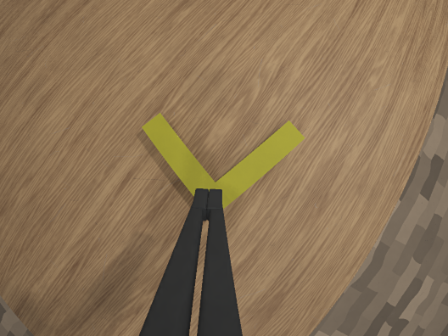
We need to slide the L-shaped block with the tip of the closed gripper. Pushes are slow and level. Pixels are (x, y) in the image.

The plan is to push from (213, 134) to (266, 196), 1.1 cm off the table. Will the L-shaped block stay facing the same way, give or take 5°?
No
